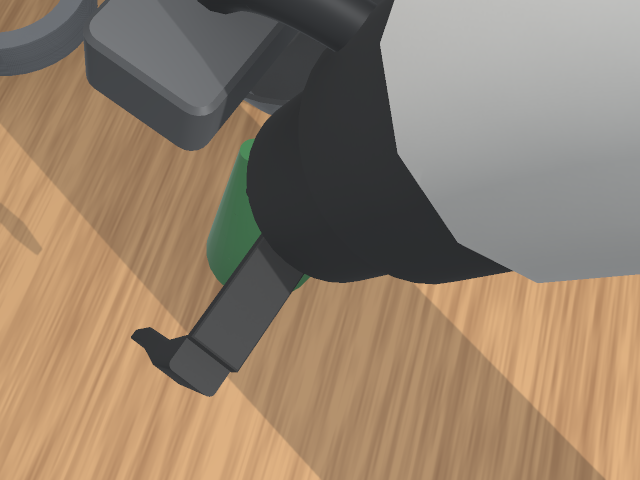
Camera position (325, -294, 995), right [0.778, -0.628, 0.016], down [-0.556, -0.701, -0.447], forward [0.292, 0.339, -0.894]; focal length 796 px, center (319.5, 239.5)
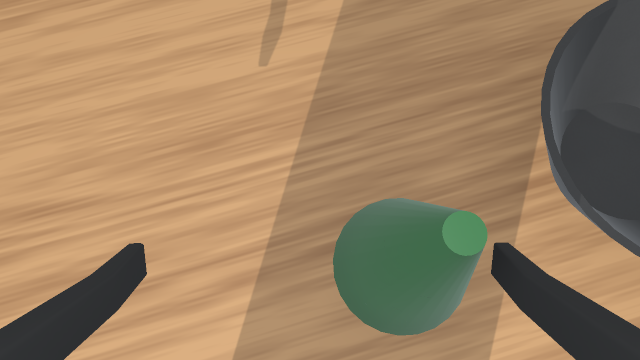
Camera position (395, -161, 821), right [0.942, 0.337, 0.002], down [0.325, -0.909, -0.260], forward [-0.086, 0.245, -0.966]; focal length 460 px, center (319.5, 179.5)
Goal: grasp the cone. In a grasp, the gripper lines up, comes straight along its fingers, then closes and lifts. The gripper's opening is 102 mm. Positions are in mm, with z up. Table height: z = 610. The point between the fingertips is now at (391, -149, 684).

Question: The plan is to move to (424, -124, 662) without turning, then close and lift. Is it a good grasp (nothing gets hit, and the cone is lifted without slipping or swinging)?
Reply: Yes.

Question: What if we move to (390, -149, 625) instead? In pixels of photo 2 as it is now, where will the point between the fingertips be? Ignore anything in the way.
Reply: (315, 271)

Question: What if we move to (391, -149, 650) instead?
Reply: (319, 268)

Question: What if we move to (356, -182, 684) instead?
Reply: (162, 325)

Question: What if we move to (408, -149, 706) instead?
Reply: (386, 273)

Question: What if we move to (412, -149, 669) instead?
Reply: (379, 285)
